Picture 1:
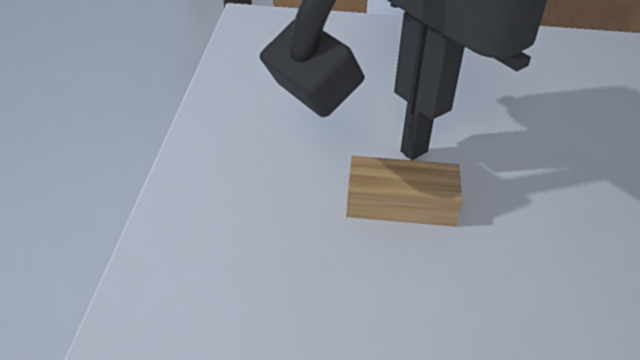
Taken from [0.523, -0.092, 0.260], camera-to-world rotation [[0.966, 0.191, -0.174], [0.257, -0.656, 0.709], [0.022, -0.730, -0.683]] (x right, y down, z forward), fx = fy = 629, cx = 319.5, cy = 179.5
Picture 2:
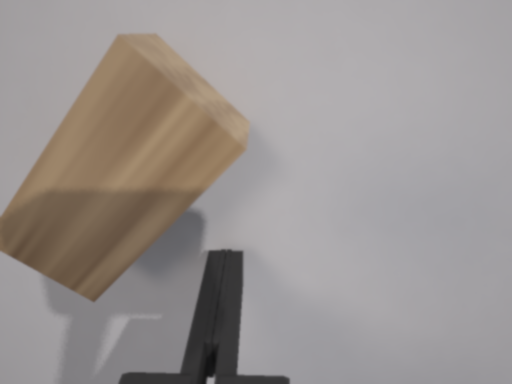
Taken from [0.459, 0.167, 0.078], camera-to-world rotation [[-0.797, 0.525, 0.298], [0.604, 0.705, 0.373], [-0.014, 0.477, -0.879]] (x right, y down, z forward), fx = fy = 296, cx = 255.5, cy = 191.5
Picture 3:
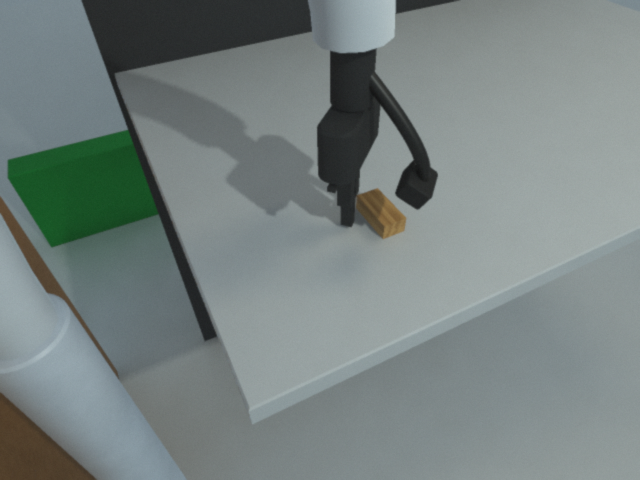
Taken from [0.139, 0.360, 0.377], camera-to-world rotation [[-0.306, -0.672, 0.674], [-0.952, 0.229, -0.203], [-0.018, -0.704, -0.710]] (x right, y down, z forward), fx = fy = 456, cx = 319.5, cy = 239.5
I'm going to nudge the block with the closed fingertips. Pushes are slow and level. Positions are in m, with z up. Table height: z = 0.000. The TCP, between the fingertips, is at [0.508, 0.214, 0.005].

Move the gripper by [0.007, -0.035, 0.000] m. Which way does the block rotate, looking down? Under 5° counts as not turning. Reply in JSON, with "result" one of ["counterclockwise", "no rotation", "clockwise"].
{"result": "clockwise"}

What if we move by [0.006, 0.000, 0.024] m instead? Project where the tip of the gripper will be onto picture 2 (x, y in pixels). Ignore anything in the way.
[200, 341]

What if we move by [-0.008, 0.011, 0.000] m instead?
[267, 274]

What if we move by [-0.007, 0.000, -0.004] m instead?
[244, 247]
